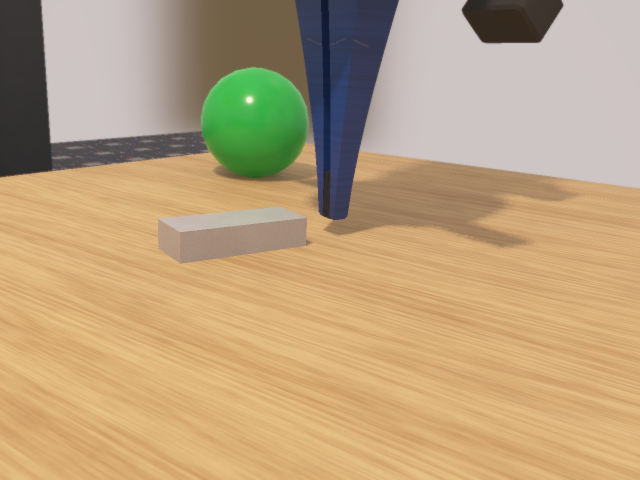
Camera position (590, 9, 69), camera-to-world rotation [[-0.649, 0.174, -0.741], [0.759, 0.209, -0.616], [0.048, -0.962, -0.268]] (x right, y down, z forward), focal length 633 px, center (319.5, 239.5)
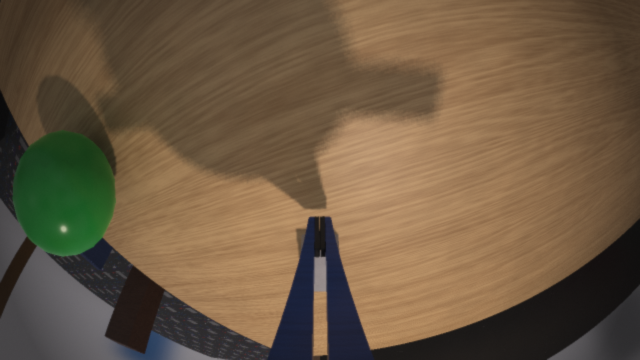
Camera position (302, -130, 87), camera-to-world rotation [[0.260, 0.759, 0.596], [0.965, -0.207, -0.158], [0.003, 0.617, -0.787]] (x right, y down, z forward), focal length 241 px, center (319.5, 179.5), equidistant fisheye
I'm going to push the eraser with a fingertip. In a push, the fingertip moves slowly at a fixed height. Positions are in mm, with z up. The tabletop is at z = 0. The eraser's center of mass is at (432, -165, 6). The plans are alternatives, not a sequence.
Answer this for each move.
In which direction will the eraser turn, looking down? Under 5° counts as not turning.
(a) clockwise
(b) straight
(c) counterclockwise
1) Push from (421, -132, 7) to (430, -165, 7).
c
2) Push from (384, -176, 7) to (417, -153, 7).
a
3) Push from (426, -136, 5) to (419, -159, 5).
c
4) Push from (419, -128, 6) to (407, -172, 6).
c
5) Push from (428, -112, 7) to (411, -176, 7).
c
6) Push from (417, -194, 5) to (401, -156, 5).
a
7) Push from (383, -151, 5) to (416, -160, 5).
b
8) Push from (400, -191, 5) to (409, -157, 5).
a
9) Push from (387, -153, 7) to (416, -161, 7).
b
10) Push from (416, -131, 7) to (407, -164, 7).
c
